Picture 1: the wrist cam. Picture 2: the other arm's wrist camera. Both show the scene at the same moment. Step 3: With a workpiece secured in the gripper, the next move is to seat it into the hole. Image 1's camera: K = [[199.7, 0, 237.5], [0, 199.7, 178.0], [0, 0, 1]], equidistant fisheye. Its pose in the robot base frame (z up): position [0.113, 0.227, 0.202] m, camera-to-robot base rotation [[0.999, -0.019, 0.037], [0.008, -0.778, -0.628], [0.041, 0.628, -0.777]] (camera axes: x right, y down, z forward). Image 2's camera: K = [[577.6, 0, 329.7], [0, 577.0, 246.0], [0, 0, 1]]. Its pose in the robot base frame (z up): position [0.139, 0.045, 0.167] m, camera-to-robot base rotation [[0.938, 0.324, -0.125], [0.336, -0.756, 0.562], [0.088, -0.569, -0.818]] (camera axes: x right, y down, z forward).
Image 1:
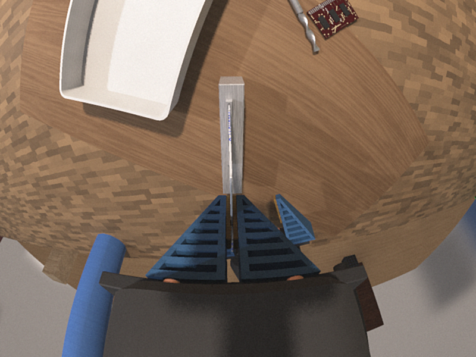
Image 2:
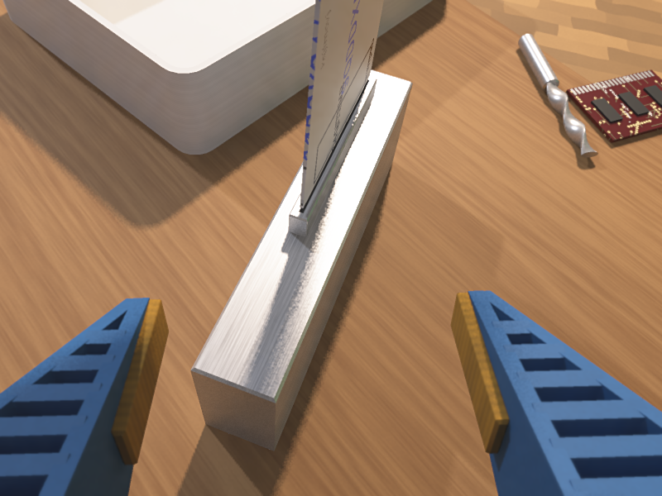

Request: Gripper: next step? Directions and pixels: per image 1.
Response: It's lined up and straight, so guide it straight in.
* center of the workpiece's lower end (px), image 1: (229,136)
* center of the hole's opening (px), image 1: (229,135)
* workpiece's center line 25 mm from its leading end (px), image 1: (229,152)
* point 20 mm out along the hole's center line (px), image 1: (229,147)
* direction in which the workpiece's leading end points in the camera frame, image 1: [-0.05, -0.63, 0.77]
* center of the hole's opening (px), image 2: (337,139)
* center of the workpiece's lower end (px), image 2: (338,135)
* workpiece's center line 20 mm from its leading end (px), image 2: (346,74)
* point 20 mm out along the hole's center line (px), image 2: (345,79)
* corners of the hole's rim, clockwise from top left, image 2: (364,81), (368,82), (304,210), (299,208)
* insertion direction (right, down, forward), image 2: [-0.09, 0.57, 0.82]
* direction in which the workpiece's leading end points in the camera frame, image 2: [-0.09, 0.56, 0.82]
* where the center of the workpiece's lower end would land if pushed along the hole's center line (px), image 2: (337,139)
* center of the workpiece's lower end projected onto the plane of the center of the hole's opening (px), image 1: (229,135)
